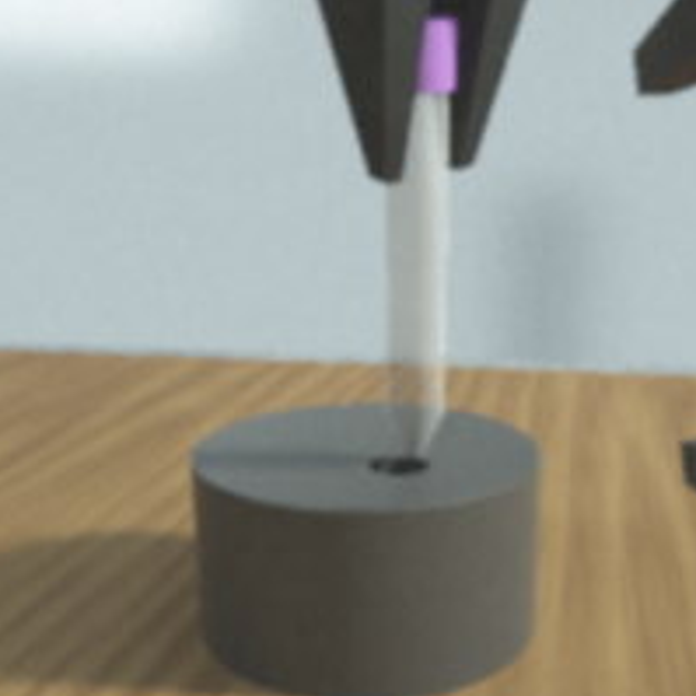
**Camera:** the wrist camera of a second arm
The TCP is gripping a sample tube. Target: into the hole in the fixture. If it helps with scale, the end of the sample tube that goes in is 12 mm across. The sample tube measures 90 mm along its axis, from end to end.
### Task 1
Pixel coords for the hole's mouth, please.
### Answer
[398, 465]
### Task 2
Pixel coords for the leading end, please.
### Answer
[414, 454]
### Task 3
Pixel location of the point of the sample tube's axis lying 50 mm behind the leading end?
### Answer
[415, 234]
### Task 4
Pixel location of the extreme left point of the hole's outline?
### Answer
[368, 465]
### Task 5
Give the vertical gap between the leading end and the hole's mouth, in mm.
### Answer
1.3 mm
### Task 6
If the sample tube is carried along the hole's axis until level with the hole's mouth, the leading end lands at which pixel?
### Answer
[414, 460]
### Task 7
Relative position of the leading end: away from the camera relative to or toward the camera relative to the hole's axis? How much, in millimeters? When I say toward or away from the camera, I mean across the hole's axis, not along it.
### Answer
Hard to tell from this view: probably between 4.0 mm toward and 7.0 mm away. I'd look again from closer, or from another side.
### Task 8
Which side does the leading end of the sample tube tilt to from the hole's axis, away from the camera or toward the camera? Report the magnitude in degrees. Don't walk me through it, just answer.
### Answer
Away, 11°
